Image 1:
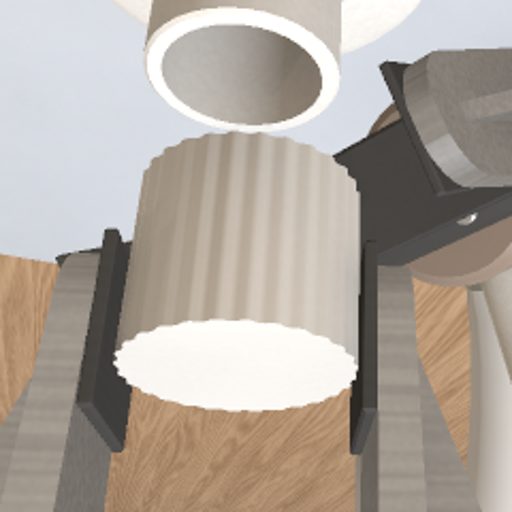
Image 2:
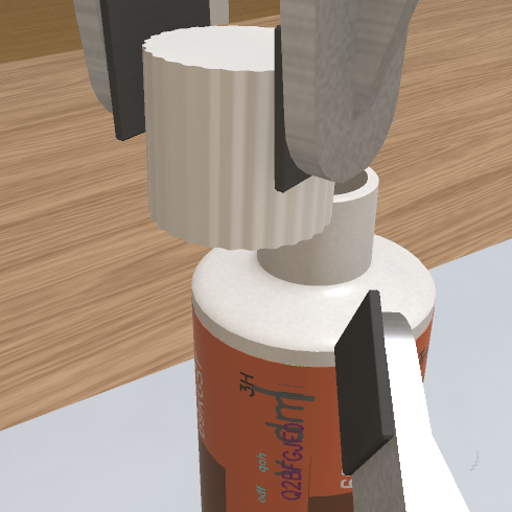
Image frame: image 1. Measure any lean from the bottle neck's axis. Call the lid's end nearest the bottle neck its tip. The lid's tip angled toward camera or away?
away
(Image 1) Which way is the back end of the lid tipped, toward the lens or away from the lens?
Toward the lens
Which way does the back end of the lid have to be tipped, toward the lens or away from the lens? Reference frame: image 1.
Away from the lens
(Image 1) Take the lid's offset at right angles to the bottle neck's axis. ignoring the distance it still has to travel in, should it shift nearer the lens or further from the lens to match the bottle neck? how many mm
nearer the lens, 21.4 mm
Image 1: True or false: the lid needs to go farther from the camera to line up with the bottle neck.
False
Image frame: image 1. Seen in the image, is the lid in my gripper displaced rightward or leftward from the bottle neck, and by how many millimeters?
Rightward, 2.2 mm
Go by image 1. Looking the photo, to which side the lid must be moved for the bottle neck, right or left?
Left
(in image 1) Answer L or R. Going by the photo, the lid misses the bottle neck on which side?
R
